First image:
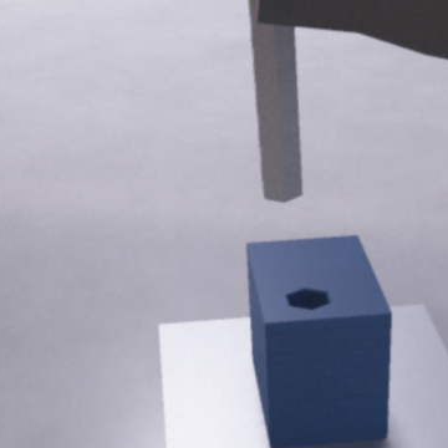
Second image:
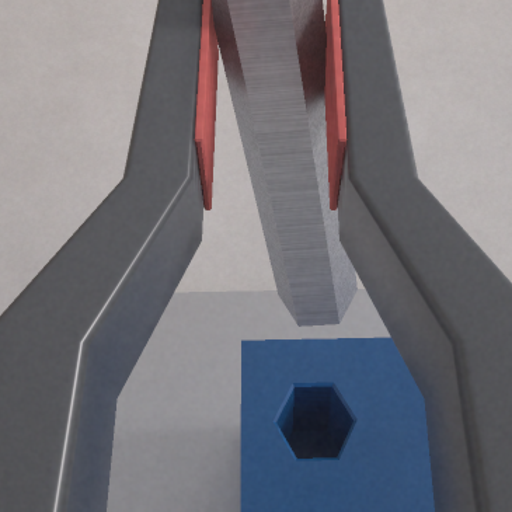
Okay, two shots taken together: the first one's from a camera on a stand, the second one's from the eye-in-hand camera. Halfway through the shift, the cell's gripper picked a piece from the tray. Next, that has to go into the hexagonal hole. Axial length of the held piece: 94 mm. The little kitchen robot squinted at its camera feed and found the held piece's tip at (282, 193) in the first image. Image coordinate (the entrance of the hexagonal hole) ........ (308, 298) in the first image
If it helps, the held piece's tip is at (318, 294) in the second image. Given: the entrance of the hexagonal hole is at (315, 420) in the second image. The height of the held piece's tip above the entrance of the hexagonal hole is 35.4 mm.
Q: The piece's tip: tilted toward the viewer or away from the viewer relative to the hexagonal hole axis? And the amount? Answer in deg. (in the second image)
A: Toward, 1.6°
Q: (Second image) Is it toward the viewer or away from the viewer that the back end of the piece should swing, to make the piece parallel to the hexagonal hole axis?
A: Toward
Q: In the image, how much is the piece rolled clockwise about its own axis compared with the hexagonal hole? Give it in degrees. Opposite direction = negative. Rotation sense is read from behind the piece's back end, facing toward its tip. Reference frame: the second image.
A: +1.1
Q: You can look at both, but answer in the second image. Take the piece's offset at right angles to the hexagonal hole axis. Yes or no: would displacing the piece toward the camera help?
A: Yes
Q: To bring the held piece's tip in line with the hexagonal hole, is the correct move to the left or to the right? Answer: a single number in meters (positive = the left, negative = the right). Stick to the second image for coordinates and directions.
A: -0.0013
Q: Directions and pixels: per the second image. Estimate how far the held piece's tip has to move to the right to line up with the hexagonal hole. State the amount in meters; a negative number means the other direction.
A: +0.0013
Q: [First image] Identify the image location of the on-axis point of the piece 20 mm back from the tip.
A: (278, 130)
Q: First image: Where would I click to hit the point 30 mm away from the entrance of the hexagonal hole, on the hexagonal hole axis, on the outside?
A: (307, 208)
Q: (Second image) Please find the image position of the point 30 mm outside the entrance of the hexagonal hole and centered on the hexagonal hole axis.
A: (321, 352)
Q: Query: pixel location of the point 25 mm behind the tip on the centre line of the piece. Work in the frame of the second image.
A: (302, 209)
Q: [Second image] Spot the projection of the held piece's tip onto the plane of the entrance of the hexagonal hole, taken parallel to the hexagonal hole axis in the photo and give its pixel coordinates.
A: (311, 380)
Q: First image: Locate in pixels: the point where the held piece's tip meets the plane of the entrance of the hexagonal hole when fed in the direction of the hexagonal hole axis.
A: (285, 300)
